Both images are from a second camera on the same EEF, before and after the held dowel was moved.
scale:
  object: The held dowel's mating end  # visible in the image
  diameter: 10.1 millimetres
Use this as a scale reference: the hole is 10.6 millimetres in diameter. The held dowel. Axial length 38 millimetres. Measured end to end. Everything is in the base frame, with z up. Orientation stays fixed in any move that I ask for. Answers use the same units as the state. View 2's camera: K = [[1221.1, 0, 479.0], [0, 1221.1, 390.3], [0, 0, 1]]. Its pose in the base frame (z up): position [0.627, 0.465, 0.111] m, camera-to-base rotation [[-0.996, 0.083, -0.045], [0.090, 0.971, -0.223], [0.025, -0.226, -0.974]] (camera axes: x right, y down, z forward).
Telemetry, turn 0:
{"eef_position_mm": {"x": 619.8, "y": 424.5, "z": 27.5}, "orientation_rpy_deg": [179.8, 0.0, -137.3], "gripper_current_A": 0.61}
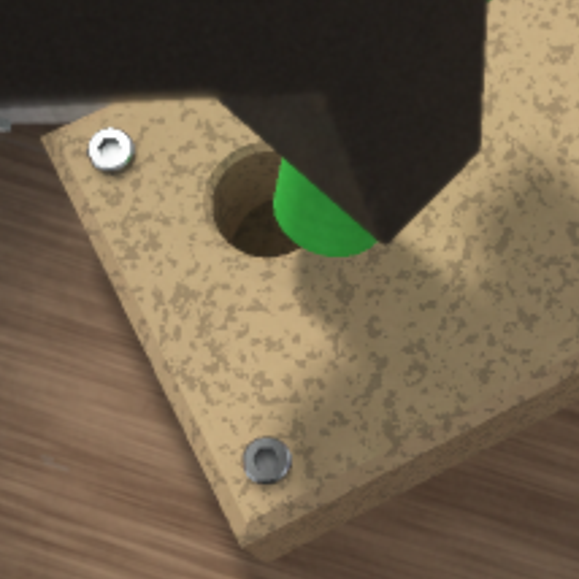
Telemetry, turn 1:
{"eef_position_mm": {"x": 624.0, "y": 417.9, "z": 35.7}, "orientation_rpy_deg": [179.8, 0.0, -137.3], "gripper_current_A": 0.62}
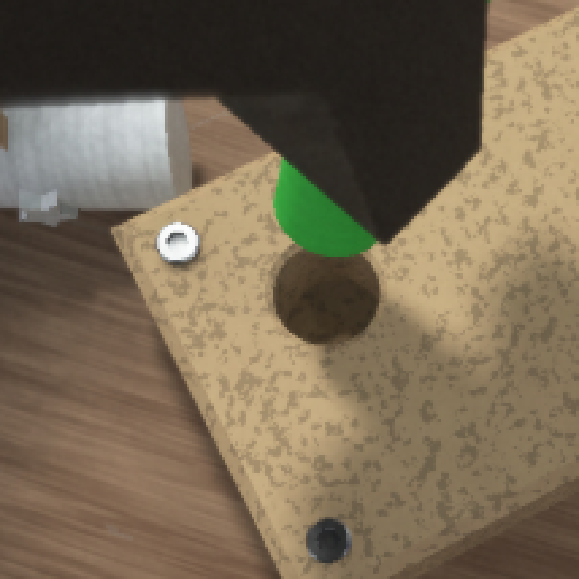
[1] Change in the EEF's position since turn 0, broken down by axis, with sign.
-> {"x": 4.2, "y": -6.6, "z": 8.2}

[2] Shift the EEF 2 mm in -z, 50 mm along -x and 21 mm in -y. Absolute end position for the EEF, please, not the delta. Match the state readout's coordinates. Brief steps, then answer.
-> Now at {"x": 624.0, "y": 417.9, "z": 35.7}
Move by {"x": -50.0, "y": -21.0, "z": -2.0}
x: 624.0 - 50.0 = 574.0
y: 417.9 - 21.0 = 396.9
z: 35.7 - 2.0 = 33.7
=> {"x": 574.0, "y": 396.9, "z": 33.7}
